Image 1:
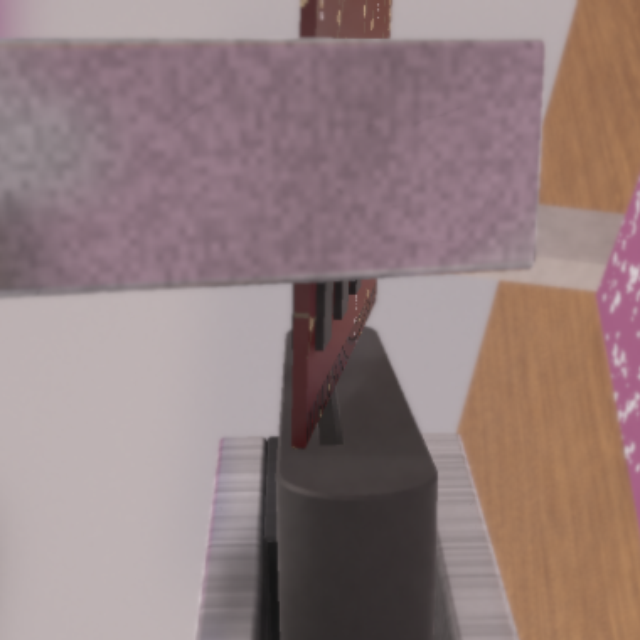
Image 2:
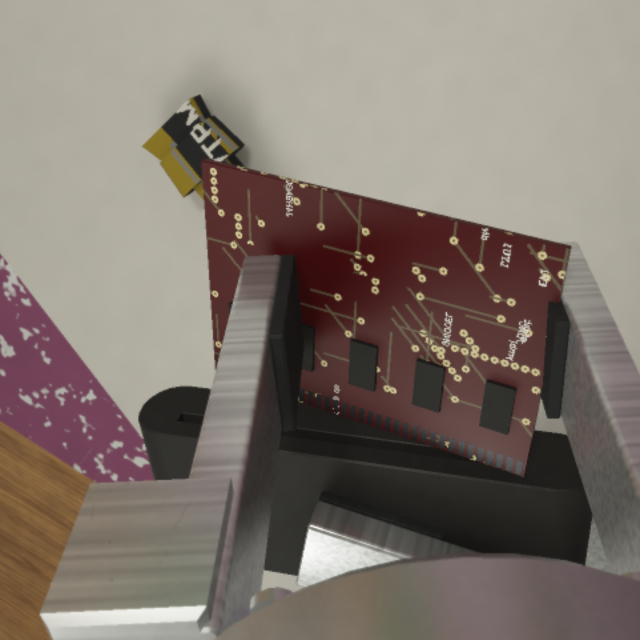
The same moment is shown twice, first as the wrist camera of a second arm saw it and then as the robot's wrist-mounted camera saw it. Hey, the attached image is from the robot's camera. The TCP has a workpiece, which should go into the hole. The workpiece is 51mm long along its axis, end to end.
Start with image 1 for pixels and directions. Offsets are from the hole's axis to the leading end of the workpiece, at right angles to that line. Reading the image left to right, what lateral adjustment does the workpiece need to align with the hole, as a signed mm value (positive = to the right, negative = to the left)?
-2.8 mm

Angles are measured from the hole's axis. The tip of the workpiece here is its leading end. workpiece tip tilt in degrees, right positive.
-2

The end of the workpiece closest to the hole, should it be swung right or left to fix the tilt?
It should be swung right.

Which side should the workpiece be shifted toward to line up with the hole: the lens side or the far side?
the far side

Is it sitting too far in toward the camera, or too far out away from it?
Too far in toward the camera

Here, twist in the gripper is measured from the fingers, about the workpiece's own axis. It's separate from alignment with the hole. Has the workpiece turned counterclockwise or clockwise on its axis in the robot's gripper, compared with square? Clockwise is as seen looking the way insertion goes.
Clockwise

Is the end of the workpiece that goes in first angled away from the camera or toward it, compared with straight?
away

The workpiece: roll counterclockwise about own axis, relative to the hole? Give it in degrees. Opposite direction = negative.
-10
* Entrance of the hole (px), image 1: (324, 375)
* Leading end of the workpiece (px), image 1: (343, 359)
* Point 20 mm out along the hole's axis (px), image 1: (322, 236)
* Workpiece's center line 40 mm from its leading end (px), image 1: (355, 51)
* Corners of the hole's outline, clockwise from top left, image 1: (311, 333), (326, 333), (343, 443), (320, 443)
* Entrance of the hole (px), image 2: (336, 437)
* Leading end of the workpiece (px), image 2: (361, 420)
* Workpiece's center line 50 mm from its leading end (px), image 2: (372, 203)
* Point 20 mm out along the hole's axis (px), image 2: (329, 362)
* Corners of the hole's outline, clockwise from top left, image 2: (184, 412), (506, 456), (505, 465), (178, 420)
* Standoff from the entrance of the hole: 3.4 mm
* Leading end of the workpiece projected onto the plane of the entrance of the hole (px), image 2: (361, 432)
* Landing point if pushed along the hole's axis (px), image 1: (343, 382)

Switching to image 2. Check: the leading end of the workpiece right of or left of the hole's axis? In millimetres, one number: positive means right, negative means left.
5.5

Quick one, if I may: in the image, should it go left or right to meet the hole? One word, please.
left
